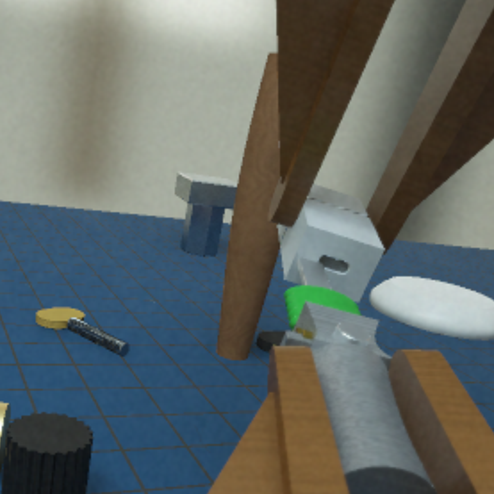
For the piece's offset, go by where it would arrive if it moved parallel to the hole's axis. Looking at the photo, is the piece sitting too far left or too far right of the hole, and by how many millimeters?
Too far left, 4.0 mm

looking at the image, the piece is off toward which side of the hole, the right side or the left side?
the left side

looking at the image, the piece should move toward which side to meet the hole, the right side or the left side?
the right side

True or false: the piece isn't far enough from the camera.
True

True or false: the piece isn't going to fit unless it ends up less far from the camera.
False

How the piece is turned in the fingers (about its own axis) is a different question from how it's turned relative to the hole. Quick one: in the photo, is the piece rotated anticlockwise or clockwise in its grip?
It's rotated clockwise in its grip.
